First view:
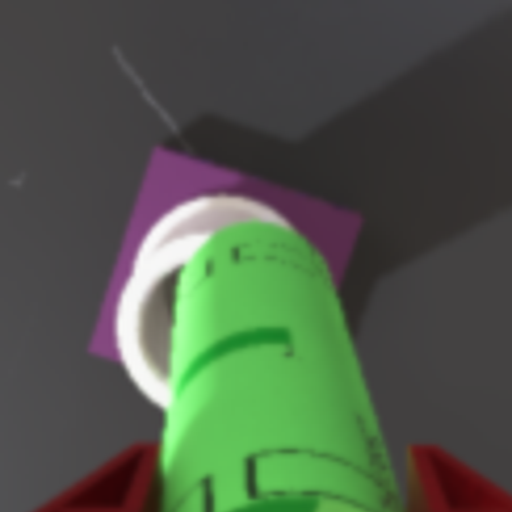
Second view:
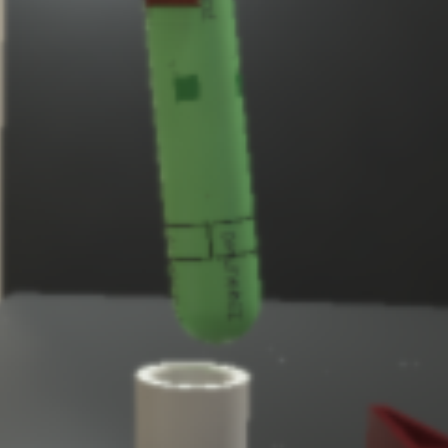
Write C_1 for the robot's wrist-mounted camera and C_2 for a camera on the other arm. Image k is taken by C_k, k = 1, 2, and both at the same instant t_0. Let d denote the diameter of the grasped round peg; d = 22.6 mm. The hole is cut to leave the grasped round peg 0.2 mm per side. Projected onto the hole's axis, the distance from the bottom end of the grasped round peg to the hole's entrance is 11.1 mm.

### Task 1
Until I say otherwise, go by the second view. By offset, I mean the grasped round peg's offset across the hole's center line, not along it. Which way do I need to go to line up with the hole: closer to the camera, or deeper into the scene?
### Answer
Deeper into the scene.

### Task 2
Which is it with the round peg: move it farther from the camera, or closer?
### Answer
Move it farther from the camera, 9.6 mm.
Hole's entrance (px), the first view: (212,328)
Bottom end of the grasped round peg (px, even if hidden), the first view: (253,279)
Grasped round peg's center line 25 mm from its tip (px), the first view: (258,326)
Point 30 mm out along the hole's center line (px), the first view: (201,367)
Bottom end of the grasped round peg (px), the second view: (220,342)
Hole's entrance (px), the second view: (193,375)
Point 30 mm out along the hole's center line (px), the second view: (195,266)
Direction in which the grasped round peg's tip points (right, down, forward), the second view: [0.10, 0.98, 0.19]
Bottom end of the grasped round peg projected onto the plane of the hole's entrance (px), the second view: (219,383)
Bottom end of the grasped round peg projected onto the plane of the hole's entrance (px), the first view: (254,268)

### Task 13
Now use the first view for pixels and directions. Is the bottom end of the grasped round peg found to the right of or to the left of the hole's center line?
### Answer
Right

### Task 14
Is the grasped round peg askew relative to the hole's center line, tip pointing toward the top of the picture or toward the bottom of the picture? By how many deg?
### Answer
6° up
